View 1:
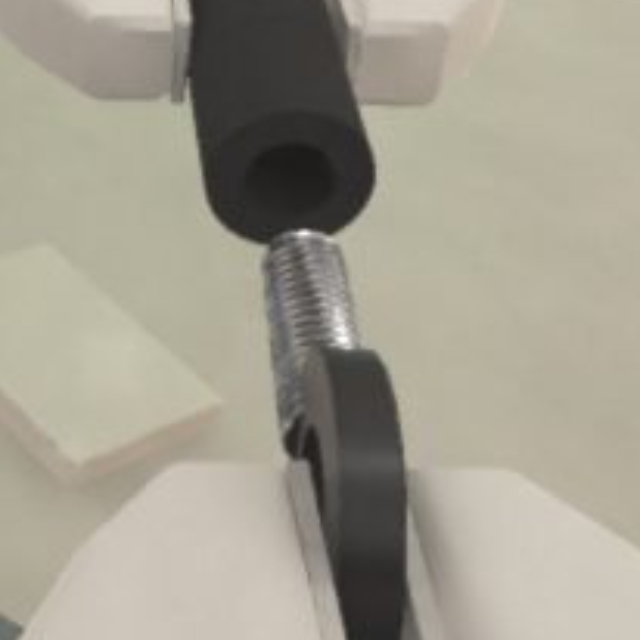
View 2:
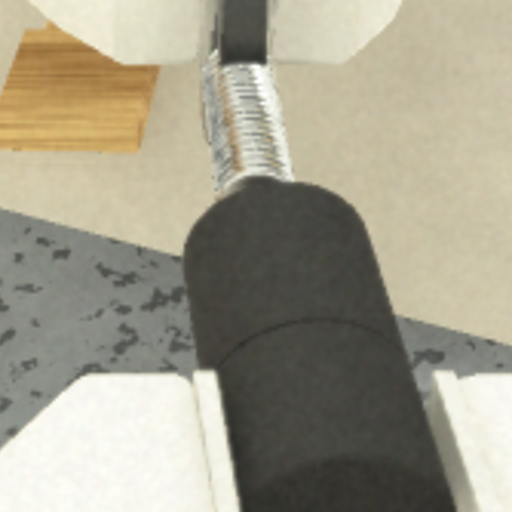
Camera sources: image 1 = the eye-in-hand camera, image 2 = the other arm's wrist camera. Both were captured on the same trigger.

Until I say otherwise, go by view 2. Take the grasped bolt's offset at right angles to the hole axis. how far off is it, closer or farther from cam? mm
farther, 1.5 mm
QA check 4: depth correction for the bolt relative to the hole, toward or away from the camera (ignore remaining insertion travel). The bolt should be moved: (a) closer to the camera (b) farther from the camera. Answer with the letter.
a
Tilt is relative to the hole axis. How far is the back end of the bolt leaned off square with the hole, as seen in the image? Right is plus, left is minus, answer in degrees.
3°
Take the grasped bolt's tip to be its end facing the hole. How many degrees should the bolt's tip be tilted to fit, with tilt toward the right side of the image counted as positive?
3°
